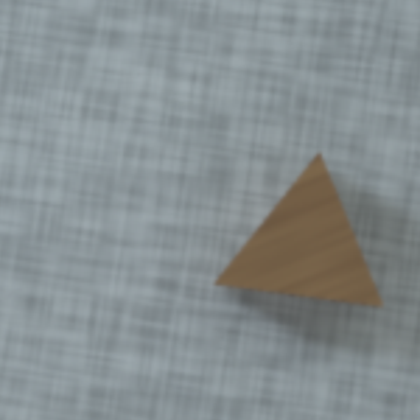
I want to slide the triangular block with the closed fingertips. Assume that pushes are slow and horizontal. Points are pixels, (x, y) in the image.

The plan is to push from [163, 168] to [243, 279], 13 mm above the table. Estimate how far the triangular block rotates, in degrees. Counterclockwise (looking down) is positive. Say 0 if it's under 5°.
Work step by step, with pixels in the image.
In the image, it goes mostly down.
The center of mass is at [302, 248].
The push's line passes left of the center of mass.
Pushing down, left of the center of mass, turns it counterclockwise.
Answer: 41
